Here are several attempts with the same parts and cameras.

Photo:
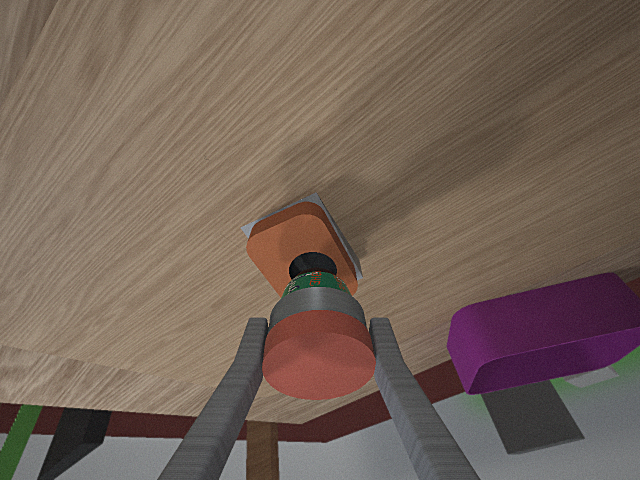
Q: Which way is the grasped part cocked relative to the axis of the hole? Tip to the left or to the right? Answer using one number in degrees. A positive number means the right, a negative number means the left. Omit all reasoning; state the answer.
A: -1.5
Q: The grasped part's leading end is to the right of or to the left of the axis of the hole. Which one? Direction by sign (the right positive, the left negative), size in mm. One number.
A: 1.8

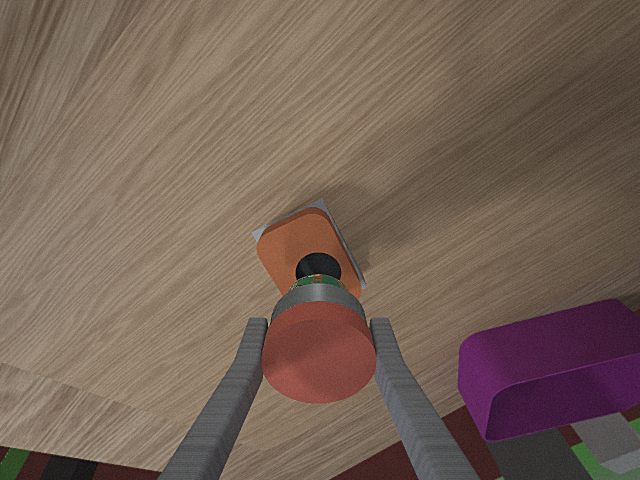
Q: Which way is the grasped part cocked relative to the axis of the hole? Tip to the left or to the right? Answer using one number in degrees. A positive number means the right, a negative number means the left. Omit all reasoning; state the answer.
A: -0.5
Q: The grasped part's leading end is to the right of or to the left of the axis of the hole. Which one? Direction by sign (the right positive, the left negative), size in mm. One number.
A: -0.1

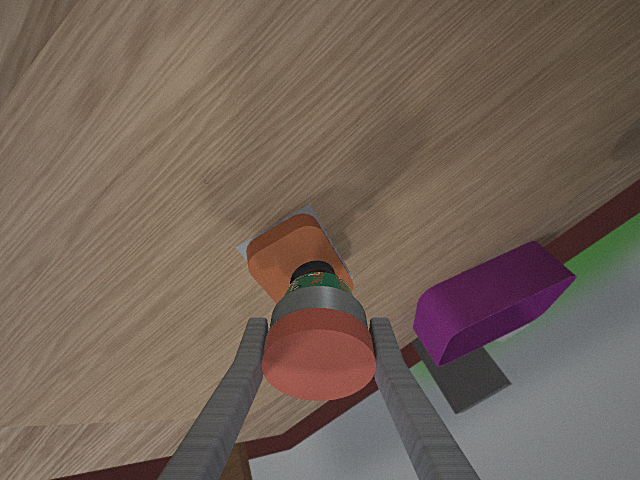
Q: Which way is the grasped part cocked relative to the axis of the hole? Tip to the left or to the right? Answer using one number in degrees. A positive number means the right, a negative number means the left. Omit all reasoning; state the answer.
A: 14.4

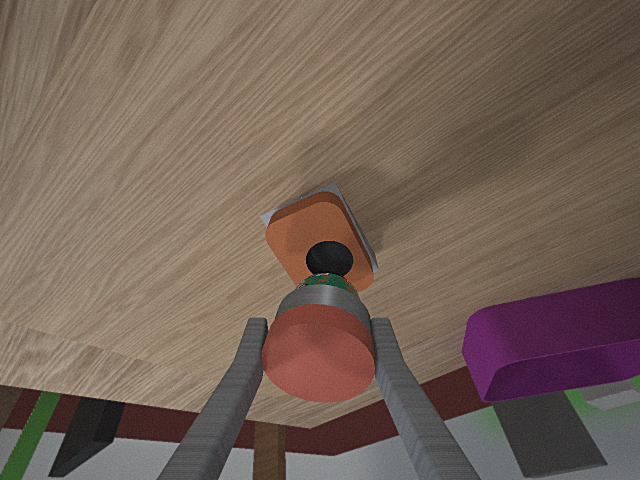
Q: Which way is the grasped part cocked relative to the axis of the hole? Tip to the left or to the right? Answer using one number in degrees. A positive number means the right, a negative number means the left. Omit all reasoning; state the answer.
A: 4.4
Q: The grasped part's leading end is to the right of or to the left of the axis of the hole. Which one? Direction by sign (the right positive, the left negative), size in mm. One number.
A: -0.6

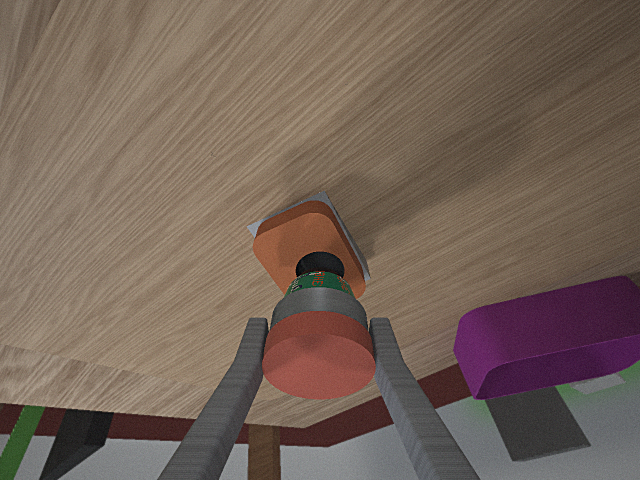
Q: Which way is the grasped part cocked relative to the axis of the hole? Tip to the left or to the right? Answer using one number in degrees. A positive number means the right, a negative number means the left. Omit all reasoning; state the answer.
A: 0.8
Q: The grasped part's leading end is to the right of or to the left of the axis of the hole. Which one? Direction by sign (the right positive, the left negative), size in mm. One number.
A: -0.2

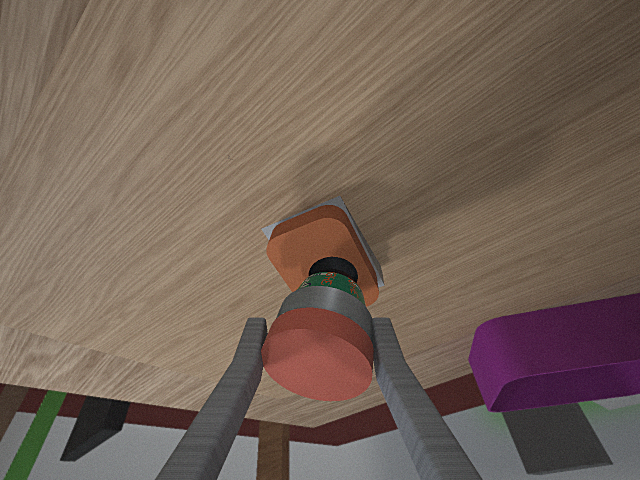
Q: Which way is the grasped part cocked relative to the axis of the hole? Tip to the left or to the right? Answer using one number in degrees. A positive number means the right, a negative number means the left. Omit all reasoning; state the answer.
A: 7.5
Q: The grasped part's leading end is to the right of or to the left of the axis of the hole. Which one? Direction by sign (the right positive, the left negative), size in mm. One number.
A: 0.6

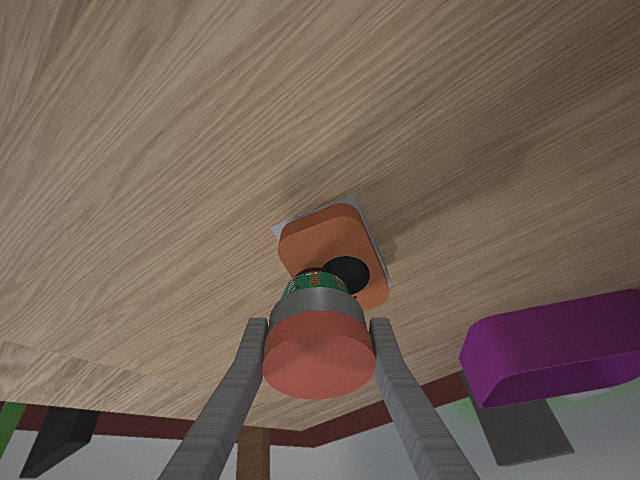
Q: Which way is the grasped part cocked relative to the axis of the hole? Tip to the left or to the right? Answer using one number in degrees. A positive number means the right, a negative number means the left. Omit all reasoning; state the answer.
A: -2.4
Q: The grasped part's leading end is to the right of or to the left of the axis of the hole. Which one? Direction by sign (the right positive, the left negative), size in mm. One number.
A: -17.7
